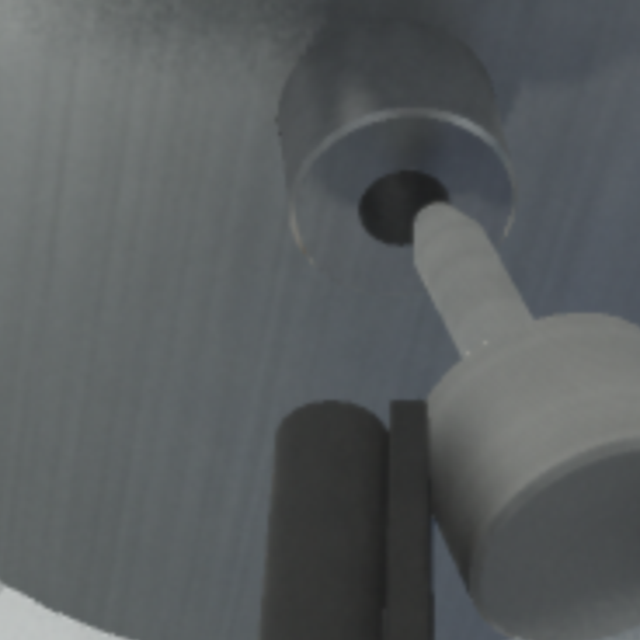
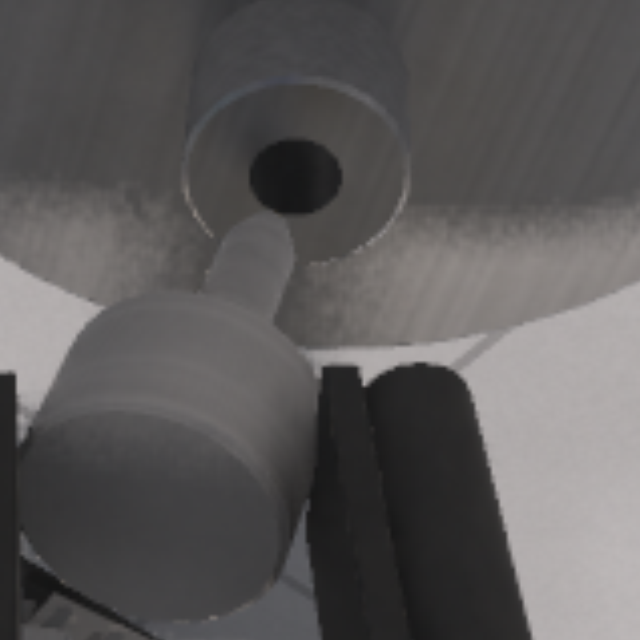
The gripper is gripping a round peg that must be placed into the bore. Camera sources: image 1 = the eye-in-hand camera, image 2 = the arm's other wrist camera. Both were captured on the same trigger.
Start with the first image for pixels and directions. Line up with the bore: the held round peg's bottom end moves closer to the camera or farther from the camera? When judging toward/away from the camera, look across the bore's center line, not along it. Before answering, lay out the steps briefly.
The first image: leading end at (435, 220), bore at (404, 208)
The second image: leading end at (268, 229), bore at (295, 177)
Let g be the gap along the axis, d the offset away from the first image's camera, and s the offset to the right in the first image
s ≈ 1.8 mm
In the first image it looks 1.1 mm out along the axis: 0.6 g + 0.8 d - 0.01 s = 1.1
In the second image it looks 3.5 mm out along the axis: 0.56 g - 0.83 d + 0.08 s = 3.5
Solving: g = 3.8 mm, d = -1.5 mm
Final answer: farther
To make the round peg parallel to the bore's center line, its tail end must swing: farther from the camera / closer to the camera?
closer
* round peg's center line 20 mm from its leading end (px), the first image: (542, 423)
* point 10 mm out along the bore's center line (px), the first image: (422, 302)
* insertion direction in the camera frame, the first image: [-0.13, -0.69, 0.71]
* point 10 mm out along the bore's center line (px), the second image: (292, 265)
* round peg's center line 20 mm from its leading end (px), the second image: (193, 407)
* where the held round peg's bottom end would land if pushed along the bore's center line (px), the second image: (269, 196)
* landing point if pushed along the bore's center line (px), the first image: (428, 186)
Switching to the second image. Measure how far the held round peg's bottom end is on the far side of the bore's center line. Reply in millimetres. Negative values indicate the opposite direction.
1.6
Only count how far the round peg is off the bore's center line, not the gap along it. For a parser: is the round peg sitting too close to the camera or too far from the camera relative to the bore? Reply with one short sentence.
It is too far from the camera.
